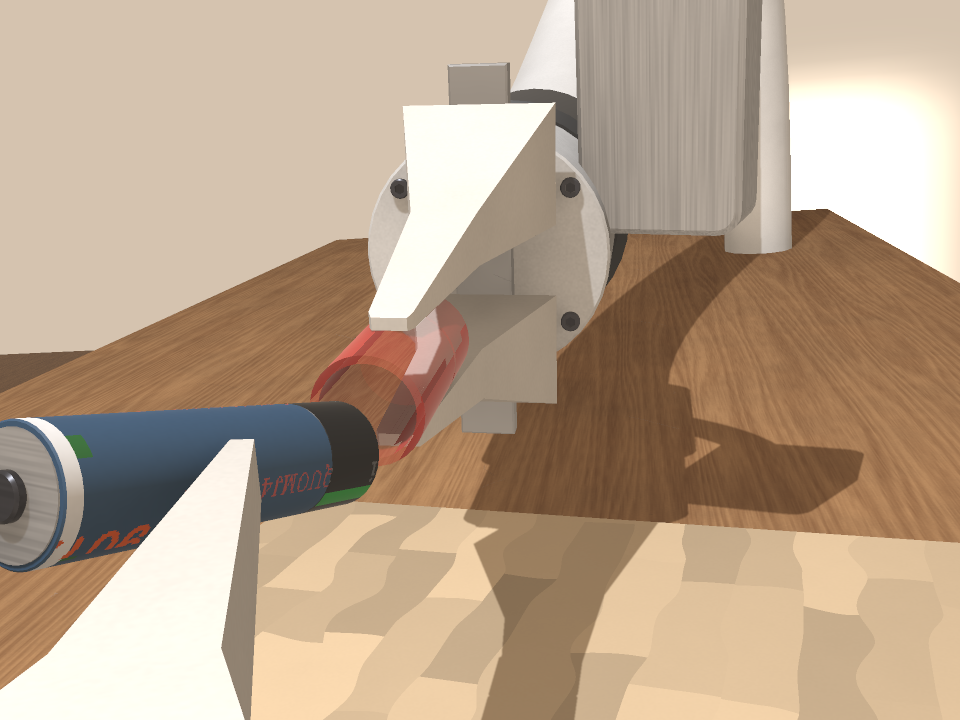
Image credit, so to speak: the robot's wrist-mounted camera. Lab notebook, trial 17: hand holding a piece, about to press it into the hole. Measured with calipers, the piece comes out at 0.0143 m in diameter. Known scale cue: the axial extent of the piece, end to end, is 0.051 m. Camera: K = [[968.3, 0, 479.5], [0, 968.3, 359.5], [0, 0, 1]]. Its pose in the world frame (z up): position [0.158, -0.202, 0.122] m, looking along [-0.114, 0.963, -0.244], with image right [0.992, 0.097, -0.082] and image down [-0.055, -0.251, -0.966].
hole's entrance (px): [367, 412]
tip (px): [337, 452]
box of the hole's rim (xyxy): [318, 364, 416, 458]
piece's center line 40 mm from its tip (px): [99, 484]
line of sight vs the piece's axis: 37 degrees
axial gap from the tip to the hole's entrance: 11 mm
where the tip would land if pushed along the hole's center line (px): [359, 422]
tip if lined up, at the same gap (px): [345, 441]
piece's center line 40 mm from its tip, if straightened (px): [217, 614]
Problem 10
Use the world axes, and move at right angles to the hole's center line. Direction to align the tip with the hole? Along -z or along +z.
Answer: +z
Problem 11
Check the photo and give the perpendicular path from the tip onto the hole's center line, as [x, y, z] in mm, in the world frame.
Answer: [1.3, -0.2, 1.7]
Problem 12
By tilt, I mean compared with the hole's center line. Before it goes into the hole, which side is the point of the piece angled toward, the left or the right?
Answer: It's angled toward the right.
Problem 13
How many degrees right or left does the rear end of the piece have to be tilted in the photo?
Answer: 20° right.
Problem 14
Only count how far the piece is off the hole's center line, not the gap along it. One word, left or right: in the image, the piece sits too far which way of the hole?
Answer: left
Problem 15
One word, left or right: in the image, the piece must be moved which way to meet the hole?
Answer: right
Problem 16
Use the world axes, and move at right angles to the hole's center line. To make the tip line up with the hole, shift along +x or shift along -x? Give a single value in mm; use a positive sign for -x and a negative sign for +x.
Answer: -1
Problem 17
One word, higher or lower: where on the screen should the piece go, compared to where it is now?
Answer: higher
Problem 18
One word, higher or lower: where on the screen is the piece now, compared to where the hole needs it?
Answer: lower
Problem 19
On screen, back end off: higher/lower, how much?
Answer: Higher, 16°
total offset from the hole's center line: 2 mm
